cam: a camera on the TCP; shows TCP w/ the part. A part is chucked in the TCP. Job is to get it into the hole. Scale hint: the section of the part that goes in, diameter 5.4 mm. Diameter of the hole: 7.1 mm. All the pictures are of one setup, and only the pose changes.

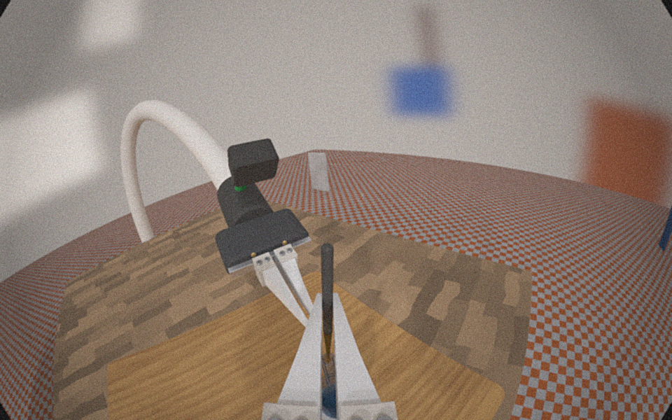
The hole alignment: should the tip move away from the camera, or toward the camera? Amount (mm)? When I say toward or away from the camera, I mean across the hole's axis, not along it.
Away, 4 mm
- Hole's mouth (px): (328, 358)
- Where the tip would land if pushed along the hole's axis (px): (328, 363)
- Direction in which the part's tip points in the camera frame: [-0.01, 0.92, 0.39]

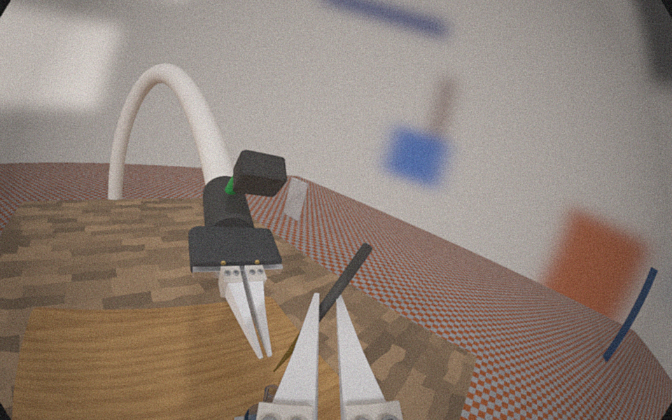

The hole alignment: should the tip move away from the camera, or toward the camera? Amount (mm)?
0 mm

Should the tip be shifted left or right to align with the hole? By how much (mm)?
Right, 2 mm
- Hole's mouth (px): (273, 390)
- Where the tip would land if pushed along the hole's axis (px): (269, 390)
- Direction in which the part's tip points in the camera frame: [-0.56, 0.83, 0.03]

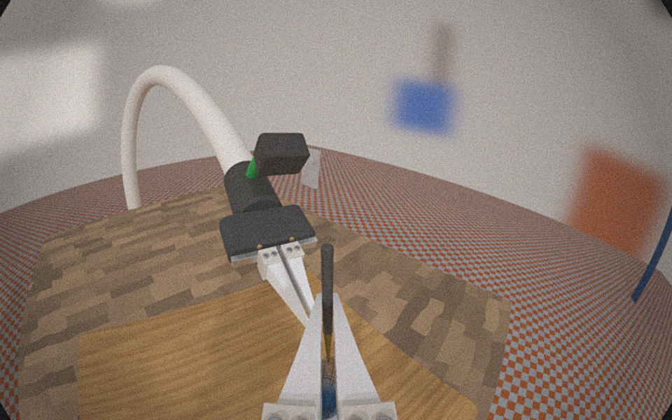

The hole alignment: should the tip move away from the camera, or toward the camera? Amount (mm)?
Away, 4 mm

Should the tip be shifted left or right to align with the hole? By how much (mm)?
Right, 1 mm
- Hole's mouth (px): (329, 361)
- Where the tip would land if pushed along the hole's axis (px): (327, 365)
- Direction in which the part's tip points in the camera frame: [-0.01, 0.92, 0.39]

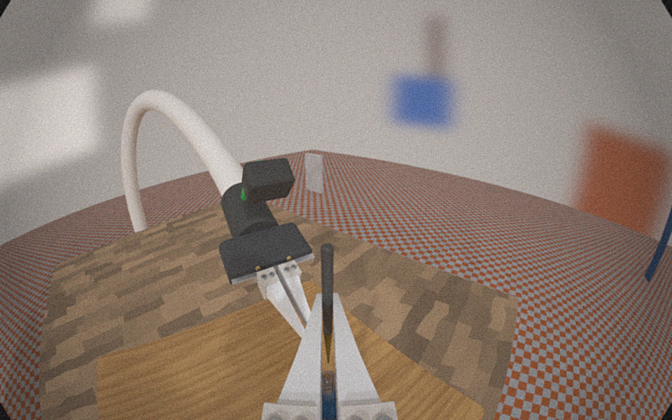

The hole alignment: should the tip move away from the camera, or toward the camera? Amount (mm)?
0 mm

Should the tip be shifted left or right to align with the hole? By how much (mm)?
0 mm
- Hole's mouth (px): (328, 375)
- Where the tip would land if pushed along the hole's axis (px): (328, 375)
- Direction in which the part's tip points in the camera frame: [-0.01, 0.92, 0.39]
